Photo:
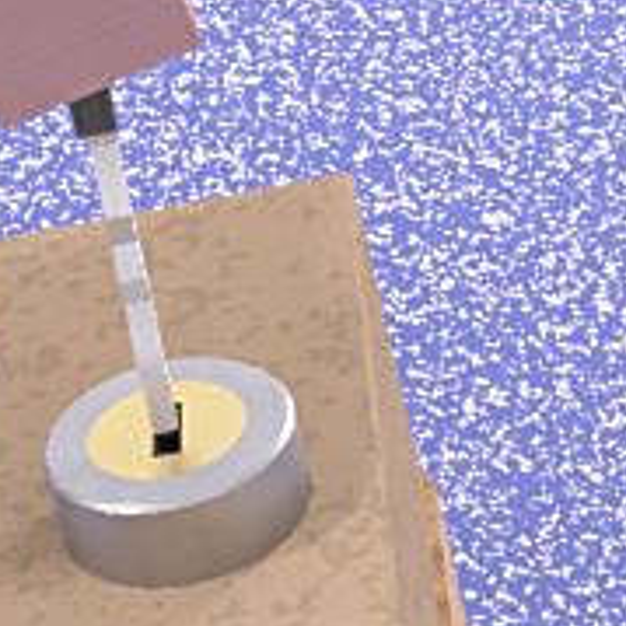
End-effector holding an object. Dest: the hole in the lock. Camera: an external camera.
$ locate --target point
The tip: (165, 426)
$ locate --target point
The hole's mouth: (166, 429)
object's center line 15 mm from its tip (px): (125, 247)
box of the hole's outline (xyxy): [151, 401, 182, 458]
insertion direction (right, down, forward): [0.22, 0.88, 0.42]
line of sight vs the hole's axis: 56 degrees
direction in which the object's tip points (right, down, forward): [0.21, 0.95, 0.21]
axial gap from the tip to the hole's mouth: 0.4 mm
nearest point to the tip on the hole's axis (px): (165, 425)
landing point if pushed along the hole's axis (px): (166, 431)
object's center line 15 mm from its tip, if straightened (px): (124, 266)
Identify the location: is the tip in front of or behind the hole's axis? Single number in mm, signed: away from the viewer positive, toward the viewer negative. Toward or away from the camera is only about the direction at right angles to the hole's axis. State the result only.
-0.1
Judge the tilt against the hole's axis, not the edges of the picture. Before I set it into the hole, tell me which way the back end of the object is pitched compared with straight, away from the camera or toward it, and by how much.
Away from the camera by 13°
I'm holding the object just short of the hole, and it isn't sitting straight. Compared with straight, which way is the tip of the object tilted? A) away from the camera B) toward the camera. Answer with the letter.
B
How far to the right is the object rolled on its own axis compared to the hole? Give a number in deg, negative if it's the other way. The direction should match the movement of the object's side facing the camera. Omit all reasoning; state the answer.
5
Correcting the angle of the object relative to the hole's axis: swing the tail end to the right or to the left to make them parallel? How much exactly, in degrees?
left, 2 degrees
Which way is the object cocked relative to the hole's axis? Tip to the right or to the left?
left
